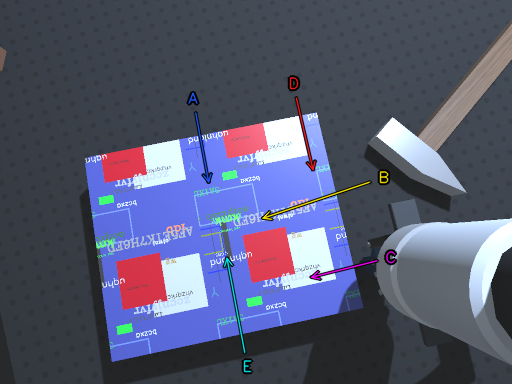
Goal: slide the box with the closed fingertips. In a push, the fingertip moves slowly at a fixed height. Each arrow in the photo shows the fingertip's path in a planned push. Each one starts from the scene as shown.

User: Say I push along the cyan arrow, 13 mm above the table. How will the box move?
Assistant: It slides along with almost no turn.

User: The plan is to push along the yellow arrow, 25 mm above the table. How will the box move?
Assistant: It slides along with almost no turn.

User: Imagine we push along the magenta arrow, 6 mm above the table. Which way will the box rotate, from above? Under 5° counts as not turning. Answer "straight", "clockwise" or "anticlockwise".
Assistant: clockwise

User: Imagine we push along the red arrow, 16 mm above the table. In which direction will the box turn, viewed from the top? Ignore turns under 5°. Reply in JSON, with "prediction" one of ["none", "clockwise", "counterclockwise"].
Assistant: {"prediction": "clockwise"}
